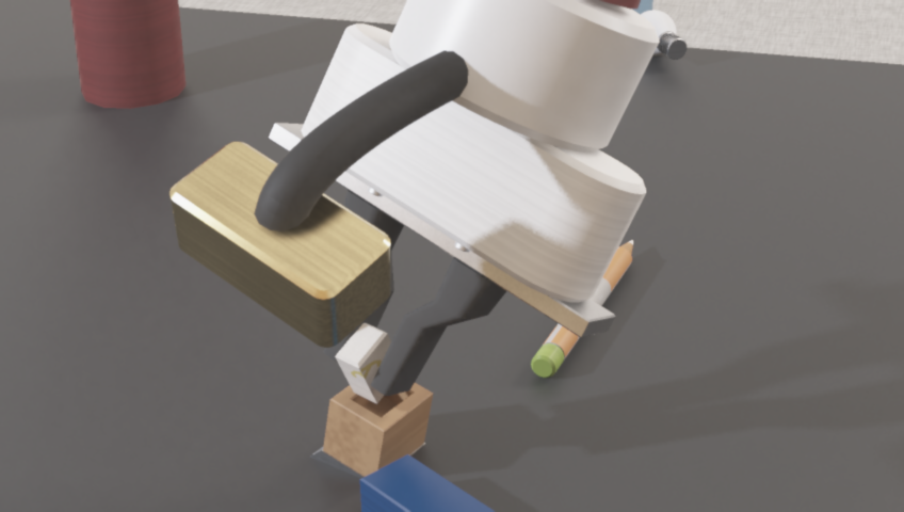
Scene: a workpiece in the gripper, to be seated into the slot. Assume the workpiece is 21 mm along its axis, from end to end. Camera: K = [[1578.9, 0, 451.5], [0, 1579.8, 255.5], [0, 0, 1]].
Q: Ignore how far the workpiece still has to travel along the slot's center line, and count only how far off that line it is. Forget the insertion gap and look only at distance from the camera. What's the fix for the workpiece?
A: Move it toward the camera.

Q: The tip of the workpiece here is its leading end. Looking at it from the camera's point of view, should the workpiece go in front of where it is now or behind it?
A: front

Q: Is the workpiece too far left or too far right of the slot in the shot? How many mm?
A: Left, 1.4 mm

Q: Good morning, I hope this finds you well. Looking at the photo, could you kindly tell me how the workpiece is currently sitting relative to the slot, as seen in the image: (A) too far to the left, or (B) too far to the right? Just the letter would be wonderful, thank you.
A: A

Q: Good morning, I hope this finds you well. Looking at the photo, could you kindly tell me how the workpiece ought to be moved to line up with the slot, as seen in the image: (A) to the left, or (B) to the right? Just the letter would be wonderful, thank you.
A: B

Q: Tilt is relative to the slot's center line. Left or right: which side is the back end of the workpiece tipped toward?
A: Left

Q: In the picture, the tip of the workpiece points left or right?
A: right

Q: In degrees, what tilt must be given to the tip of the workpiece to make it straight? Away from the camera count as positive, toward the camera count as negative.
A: -17.0°

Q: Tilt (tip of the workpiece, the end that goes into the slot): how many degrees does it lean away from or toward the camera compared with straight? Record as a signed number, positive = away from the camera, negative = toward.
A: 17.0°
